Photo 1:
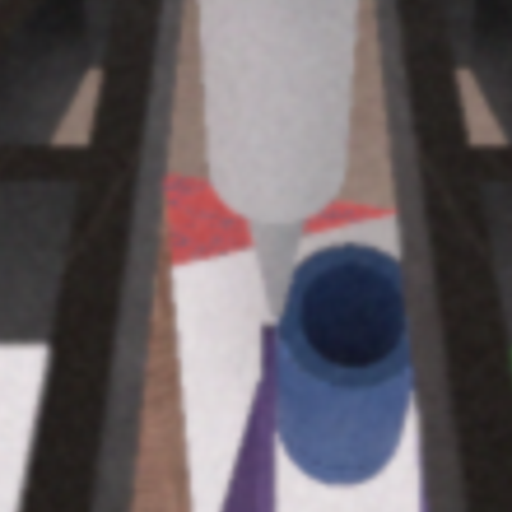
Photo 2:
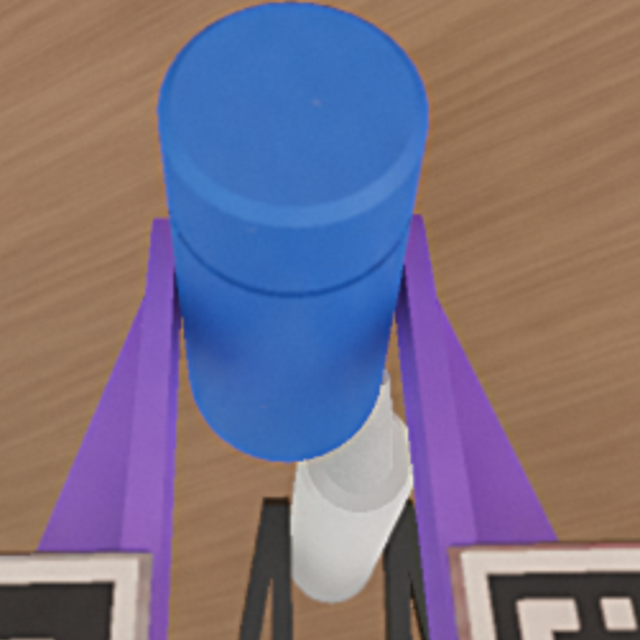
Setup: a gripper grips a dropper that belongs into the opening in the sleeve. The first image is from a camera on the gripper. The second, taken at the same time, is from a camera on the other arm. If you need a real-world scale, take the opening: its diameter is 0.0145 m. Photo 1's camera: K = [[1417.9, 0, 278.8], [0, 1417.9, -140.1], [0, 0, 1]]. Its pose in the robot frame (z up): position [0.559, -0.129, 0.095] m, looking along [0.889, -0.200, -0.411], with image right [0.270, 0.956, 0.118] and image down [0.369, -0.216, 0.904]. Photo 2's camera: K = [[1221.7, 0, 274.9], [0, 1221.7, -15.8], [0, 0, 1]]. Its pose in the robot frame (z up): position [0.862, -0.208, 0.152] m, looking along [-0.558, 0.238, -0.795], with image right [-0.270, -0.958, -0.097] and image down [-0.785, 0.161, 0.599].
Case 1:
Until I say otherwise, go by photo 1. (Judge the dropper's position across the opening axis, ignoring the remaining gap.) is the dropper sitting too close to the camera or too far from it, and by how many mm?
too close to the camera, 1.1 mm

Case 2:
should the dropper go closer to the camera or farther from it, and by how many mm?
farther from the camera, 1.1 mm

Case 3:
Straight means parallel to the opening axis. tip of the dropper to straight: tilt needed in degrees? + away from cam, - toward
+6.1°

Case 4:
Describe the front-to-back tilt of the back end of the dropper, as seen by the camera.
Leaning away from the camera
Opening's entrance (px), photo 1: (352, 314)
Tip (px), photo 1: (276, 310)
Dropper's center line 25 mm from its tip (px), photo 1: (276, 216)
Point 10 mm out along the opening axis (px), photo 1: (355, 287)
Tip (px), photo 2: (381, 376)
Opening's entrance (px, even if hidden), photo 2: (285, 365)
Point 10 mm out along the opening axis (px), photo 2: (284, 400)
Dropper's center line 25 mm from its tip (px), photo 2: (364, 434)
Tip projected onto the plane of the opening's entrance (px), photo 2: (382, 366)
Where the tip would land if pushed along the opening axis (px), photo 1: (276, 317)
